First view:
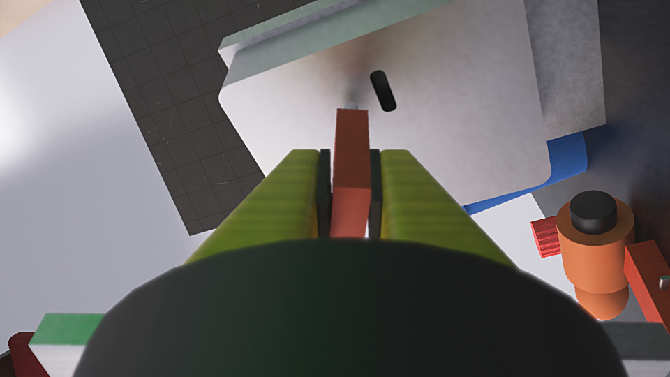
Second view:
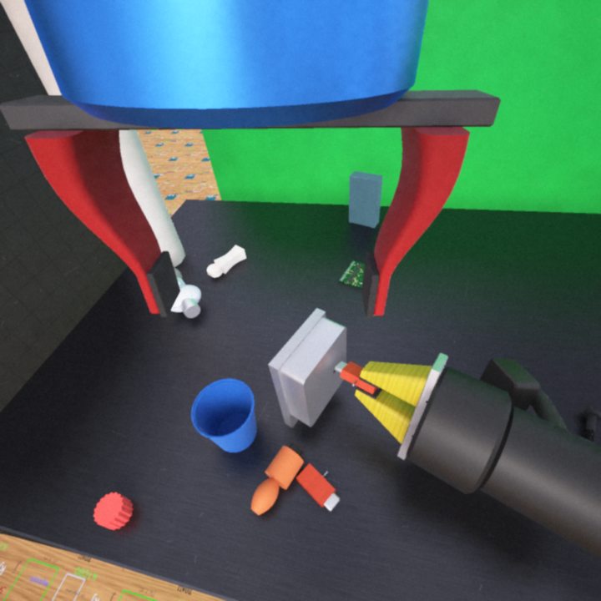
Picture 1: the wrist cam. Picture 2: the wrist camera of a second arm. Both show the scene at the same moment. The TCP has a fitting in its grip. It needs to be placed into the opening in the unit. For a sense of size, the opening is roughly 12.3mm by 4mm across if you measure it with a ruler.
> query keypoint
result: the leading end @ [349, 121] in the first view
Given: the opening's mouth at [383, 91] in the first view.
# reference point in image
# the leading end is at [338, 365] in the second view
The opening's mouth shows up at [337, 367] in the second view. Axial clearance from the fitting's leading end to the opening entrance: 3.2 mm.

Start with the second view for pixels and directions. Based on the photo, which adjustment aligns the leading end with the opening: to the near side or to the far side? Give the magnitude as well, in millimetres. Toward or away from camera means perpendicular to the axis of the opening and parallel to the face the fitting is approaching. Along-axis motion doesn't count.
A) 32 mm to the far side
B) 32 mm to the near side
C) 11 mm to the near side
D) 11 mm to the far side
D
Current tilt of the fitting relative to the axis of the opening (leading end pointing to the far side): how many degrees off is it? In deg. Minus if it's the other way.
0
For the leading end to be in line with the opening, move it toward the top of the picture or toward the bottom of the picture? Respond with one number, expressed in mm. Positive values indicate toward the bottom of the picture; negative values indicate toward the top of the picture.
2
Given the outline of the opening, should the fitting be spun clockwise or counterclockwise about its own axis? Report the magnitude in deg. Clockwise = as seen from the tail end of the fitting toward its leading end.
25 deg counterclockwise
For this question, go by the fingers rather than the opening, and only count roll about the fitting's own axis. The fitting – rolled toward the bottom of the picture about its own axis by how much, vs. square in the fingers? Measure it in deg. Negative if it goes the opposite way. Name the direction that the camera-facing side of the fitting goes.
-4
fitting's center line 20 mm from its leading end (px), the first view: [349, 170]
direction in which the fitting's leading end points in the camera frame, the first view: [0.02, -0.65, 0.76]
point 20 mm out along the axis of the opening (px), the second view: [357, 378]
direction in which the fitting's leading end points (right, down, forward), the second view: [-0.81, -0.36, 0.45]
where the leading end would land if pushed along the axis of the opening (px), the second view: [334, 363]
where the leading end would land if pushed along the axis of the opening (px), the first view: [349, 114]
